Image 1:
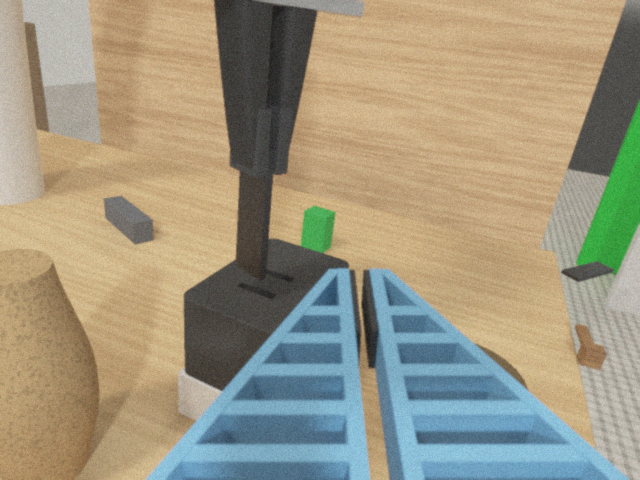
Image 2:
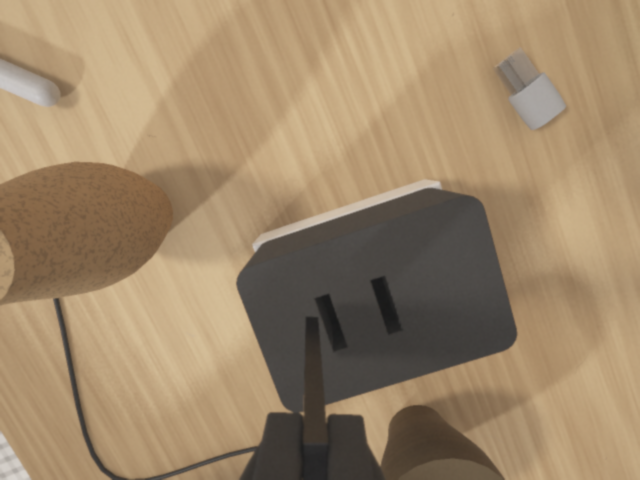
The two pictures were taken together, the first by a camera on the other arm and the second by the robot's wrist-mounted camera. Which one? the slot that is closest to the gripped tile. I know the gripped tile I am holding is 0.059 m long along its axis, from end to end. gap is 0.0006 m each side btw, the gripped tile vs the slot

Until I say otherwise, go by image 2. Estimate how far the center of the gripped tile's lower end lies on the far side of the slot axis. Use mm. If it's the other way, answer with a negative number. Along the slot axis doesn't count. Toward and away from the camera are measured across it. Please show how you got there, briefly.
Image 2: tip at (311, 346), slot at (331, 323)
Image 1: tip at (250, 271), slot at (256, 290)
Let g be the gap along the axis, d the offset away from image 2's camera, and s the offset to the right in image 2
s ≈ -6.3 mm
In image 2 it looks 6.3 mm out along the axis: 0.37 g + 0.93 d + 0.06 s = 6.3
In image 1 it looks 8.2 mm out along the axis: 0.85 g - 0.4 d + 0.34 s = 8.2
Solving: g = 13.1 mm, d = 2.0 mm
Answer: 2.0

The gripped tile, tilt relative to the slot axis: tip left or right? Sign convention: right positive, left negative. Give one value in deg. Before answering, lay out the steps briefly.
Tip at (311, 346)
50 mm back along its center line: (313, 458)
If it were straight, that would be at (303, 469)
The difference has a component of 10.2 px right
At about 5.67 px/mm, that's 10.2 / 5.67 = 1.8 mm
Its rear end leans asin(1.8 / 50) = 2° that way, so its tip points left
Answer: -2

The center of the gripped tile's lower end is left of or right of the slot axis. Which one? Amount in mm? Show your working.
Tip at (311, 346), slot at (331, 323)
Gap along the axis ≈ 13.1 mm
Pushed straight in, it lands at (312, 328)
Its miss has a component of 19.2 px left
Scale that way ≈ 3.06 px/mm
Offset = 19.2 / 3.06 = 6.3 mm
Answer: left, 6.3 mm

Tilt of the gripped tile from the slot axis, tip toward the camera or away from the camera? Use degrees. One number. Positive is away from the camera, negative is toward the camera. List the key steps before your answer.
Tip at (311, 346)
50 mm back along its center line: (313, 458)
If it were straight, that would be at (303, 469)
The difference has a component of 10.2 px toward the camera
At about 5.02 px/mm, that's 10.2 / 5.02 = 2.0 mm
Its rear end leans asin(2.0 / 50) = 2° that way, so its tip points away from the camera
Answer: 2

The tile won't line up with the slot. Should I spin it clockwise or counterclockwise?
Spin it 20° counterclockwise.
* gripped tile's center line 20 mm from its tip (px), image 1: (252, 231)
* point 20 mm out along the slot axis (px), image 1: (259, 253)
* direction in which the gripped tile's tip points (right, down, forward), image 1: [-0.11, 0.92, 0.38]
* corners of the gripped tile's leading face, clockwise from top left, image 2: (305, 316), (318, 316), (316, 375), (304, 375)
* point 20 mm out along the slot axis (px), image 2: (332, 350)
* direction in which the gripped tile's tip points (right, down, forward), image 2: [-0.03, -0.14, 0.99]
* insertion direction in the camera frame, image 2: [0.01, -0.18, 0.98]
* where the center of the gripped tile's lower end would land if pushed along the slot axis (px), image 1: (248, 296)
